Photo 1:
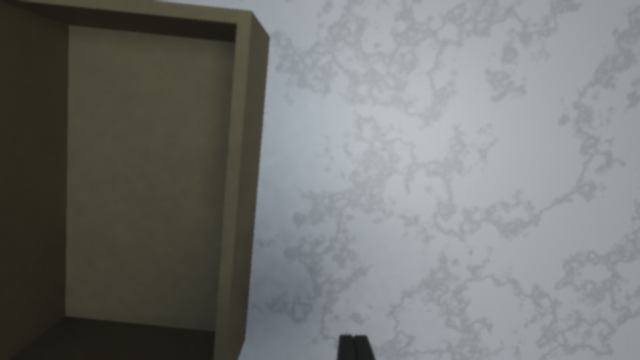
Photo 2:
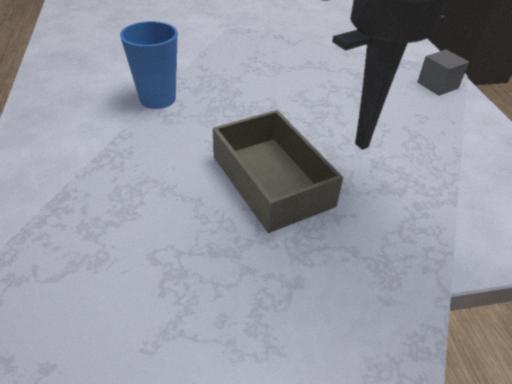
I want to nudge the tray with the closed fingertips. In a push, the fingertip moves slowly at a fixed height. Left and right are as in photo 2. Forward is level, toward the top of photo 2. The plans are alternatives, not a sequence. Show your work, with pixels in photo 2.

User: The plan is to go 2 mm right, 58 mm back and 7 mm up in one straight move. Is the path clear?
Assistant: Path of the gripper's tip: (361, 146) to (375, 179)
Height above the table: 46 mm to 53 mm
Nothing is in the way.
Answer: Yes

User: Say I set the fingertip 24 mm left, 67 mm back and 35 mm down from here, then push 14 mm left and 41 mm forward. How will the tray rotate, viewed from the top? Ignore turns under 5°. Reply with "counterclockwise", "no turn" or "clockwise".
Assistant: Center of mass: (272, 170)
Path: (341, 217) to (321, 187)
Looking along the push, its line passes 41 mm right of the center of mass.
Pushing on the right turns it counterclockwise.
Answer: counterclockwise

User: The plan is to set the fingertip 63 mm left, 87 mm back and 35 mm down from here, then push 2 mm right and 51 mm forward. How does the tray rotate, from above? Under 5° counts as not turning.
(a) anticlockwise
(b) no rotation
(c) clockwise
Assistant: Center of mass: (272, 170)
Path: (302, 231) to (300, 193)
Looking along the push, its line passes 29 mm right of the center of mass.
Pushing on the right turns it counterclockwise.
Answer: a

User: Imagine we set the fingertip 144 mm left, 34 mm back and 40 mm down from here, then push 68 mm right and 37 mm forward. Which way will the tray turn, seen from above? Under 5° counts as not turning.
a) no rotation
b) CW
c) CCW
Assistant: Center of mass: (272, 170)
Path: (219, 194) to (284, 172)
Looking along the push, its line passes 1 mm left of the center of mass.
That leaves almost no lever to turn it.
Answer: a

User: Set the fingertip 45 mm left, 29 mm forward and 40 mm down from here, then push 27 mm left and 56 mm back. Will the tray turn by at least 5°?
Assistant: Center of mass: (272, 170)
Path: (310, 157) to (288, 191)
Looking along the push, its line passes 24 mm left of the center of mass.
Pushing on the left turns it clockwise.
Answer: Yes
